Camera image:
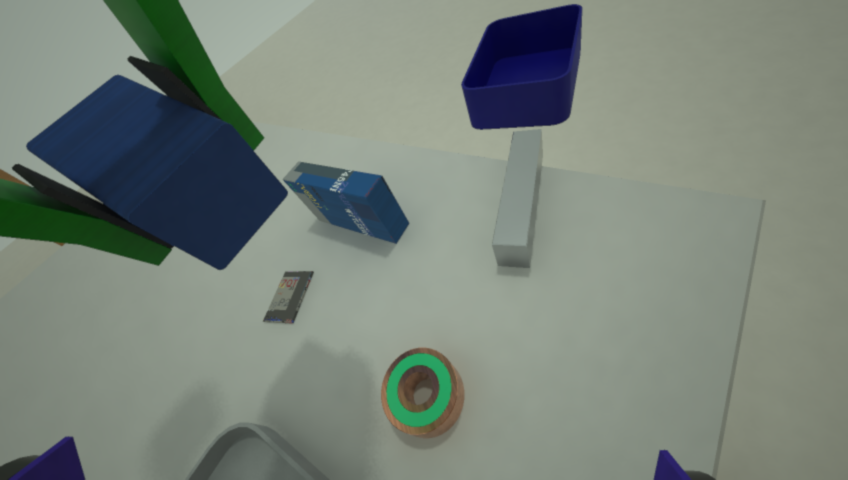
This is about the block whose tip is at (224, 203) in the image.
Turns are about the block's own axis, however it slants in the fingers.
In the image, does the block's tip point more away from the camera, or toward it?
Toward

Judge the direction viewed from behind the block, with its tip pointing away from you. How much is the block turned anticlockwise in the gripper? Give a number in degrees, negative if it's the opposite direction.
4
